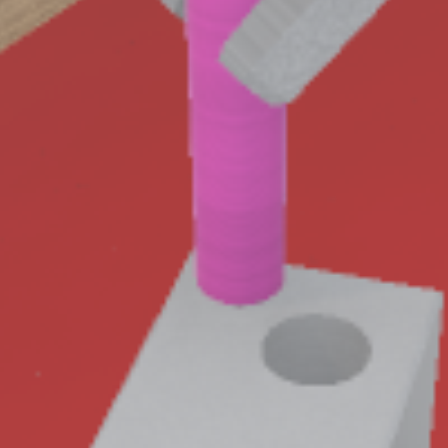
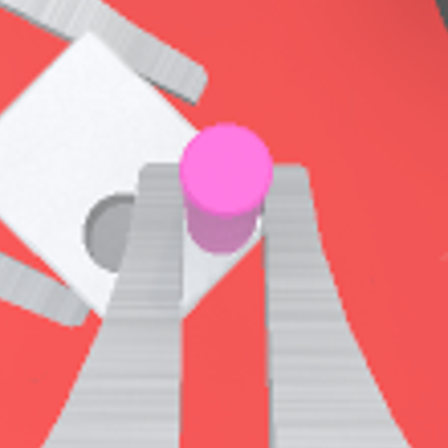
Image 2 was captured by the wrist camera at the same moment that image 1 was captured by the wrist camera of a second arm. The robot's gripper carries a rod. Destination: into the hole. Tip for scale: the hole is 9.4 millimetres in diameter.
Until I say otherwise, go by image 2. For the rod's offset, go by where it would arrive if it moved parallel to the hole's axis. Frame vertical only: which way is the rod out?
Toward the top
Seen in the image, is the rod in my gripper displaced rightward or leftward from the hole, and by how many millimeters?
Rightward, 11.2 mm
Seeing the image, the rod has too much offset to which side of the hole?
The right
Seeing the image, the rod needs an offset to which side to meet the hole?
The left
